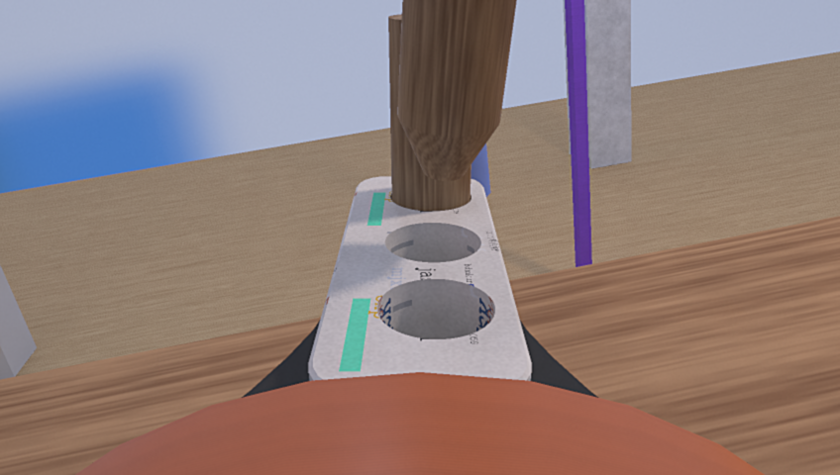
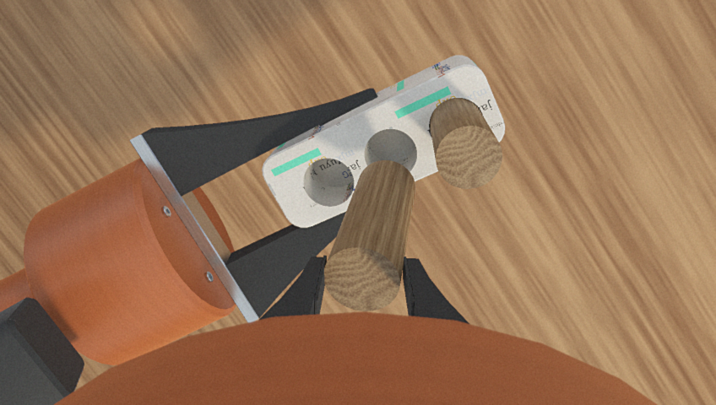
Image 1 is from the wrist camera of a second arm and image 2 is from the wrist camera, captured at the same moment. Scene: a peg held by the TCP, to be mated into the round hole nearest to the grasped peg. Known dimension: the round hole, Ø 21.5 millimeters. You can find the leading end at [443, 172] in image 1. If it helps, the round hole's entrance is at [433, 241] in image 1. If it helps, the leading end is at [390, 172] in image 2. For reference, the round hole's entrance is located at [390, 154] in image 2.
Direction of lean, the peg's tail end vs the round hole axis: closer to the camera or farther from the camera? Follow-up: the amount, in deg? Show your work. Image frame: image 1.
If it were straight, the peg would be seen about 72° from end-on
It's seen about 65° from end-on
Its tail end leans 72 - 65 = 7° closer to the camera, so its leading end points farther from the camera
Answer: 7 degrees closer

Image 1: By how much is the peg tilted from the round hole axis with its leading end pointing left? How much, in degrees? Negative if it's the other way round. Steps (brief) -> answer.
Leading end at [443, 172]
30 mm back along its center line: [456, 26]
If it were straight, that would be at [445, 23]
The difference has a component of 10.7 px right
At about 5.29 px/mm, that's 10.7 / 5.29 = 2.0 mm
Its tail end leans asin(2.0 / 30) = 4° that way, so its leading end points left
Answer: 4
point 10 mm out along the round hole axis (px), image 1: [433, 199]
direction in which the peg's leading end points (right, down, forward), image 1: [-0.06, 0.85, 0.52]
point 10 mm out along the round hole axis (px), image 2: [389, 162]
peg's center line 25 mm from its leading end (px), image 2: [382, 203]
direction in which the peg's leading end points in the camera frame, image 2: [0.16, -0.46, 0.87]
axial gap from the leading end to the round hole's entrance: 16.3 mm
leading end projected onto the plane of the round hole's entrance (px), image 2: [391, 159]
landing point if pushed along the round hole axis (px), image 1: [442, 242]
